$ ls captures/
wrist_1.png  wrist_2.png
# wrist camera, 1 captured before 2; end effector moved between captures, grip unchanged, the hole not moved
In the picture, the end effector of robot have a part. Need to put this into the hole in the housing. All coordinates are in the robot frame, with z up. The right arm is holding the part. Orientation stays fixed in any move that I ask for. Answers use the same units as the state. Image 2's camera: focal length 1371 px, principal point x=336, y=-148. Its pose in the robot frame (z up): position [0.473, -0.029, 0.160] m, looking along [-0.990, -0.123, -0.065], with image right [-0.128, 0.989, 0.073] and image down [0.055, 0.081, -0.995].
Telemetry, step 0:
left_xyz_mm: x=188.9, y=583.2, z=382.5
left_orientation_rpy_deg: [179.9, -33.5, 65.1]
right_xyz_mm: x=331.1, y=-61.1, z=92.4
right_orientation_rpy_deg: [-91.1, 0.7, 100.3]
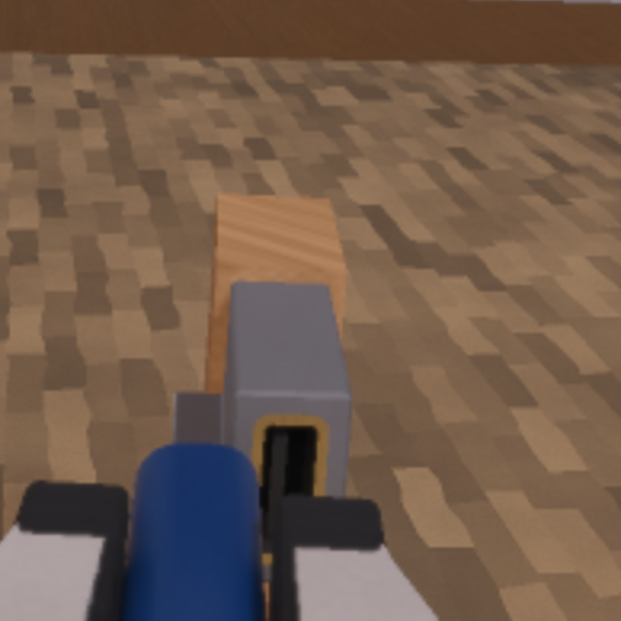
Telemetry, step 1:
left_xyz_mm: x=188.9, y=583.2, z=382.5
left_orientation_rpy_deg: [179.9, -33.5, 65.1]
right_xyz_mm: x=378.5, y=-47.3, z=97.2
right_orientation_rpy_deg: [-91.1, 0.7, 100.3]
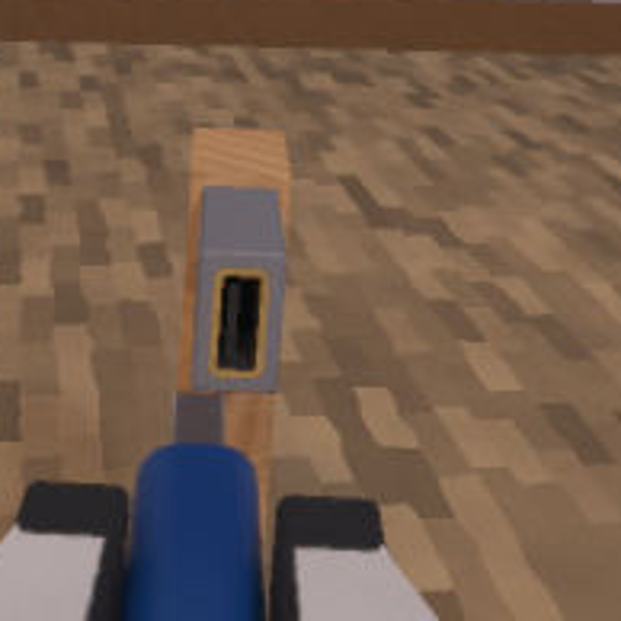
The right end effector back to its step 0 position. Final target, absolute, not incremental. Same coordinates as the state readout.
x=331.1, y=-61.1, z=92.4
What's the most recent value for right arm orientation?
[-91.1, 0.7, 100.3]
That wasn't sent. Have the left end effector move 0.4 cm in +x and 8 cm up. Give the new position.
x=192.9, y=583.2, z=462.5
